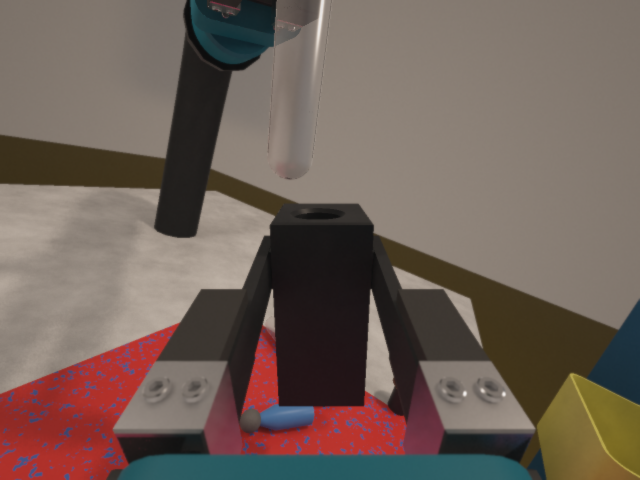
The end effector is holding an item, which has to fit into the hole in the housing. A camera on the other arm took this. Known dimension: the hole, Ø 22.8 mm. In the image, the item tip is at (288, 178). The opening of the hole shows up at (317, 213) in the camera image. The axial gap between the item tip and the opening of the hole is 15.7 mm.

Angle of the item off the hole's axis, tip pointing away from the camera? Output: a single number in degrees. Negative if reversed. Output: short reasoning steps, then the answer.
If it were straight, the item would be seen about 85° from end-on
It's seen about 78° from end-on
Its back end leans 85 - 78 = 7° towards the camera, so its tip points away from the camera
Answer: 7
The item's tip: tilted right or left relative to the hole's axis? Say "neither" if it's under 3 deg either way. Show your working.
Tip at (288, 178)
50 mm back along its center line: (299, 62)
If it were straight, that would be at (284, 64)
The difference has a component of 14.7 px right
At about 2.3 px/mm, that's 14.7 / 2.3 = 6.4 mm
Its back end leans asin(6.4 / 50) = 7° that way, so its tip points left
Answer: Left
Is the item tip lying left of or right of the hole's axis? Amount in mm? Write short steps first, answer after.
Tip at (288, 178), hole at (317, 213)
Gap along the axis ≈ 15.7 mm
Pushed straight in, it lands at (289, 210)
Its miss has a component of 28.4 px left
Scale that way ≈ 2.02 px/mm
Offset = 28.4 / 2.02 = 14.1 mm
Answer: 14.1 mm left
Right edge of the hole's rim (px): (341, 213)
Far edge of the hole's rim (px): (316, 208)
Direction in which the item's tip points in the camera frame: [-0.13, 0.91, 0.39]
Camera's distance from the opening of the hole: 14.4 cm
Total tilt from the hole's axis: 10 deg
